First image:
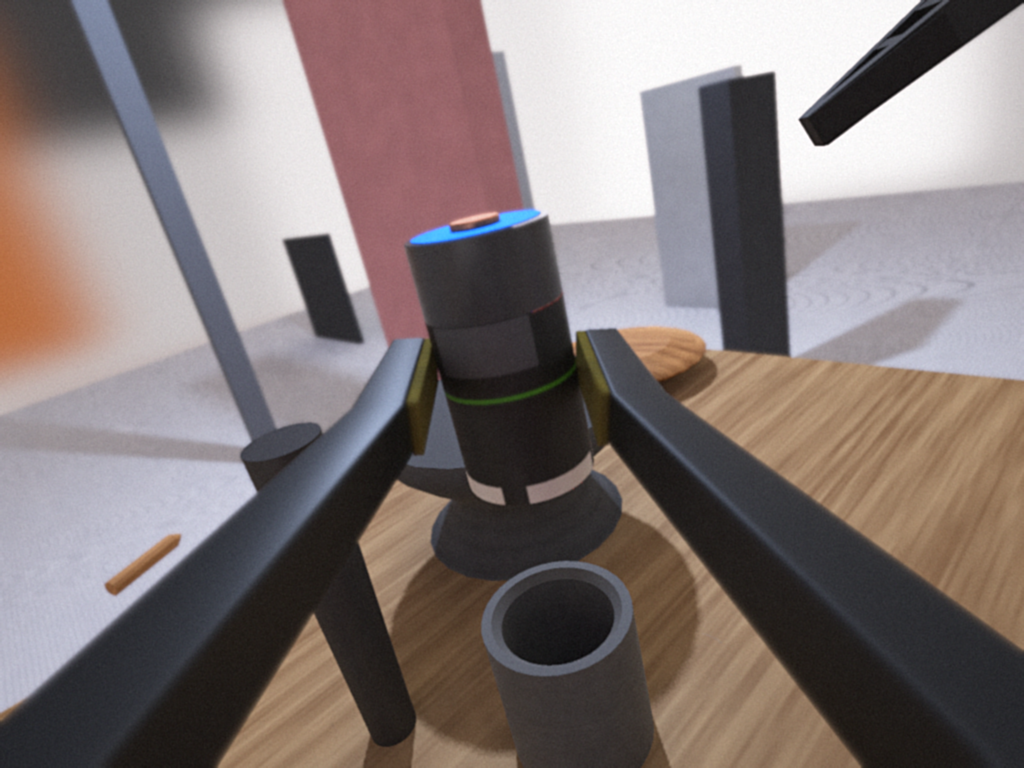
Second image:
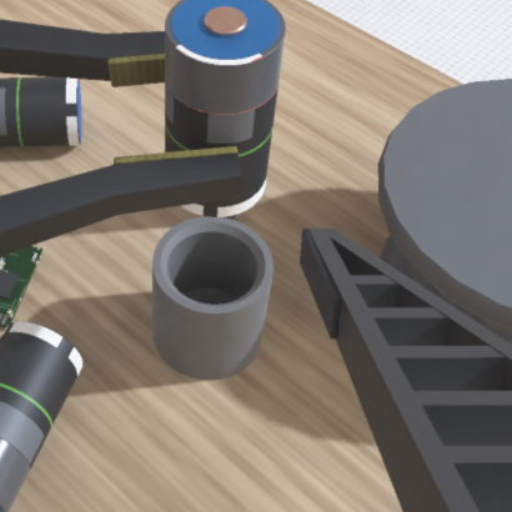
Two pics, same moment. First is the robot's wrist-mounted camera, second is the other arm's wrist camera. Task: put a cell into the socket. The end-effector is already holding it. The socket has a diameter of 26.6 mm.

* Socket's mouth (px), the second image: (212, 262)
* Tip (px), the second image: (214, 179)
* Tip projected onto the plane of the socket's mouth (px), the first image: (565, 615)
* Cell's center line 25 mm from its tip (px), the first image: (505, 357)
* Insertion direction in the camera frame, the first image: [0.21, 0.91, 0.35]
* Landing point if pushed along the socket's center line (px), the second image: (207, 269)
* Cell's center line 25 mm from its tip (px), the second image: (219, 108)
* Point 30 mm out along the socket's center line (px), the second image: (218, 195)
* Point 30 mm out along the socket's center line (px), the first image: (529, 503)
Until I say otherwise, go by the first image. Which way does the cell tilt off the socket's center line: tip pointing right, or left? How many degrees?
0°
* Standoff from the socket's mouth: 38.8 mm
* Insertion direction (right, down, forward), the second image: [0.01, 0.65, 0.76]
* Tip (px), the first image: (531, 469)
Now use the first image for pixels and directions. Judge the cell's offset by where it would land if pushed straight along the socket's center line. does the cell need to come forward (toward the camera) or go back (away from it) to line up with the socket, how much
back, 1.8 mm
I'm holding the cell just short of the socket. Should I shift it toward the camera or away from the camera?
I should shift it away from the camera.
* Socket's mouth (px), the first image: (555, 612)
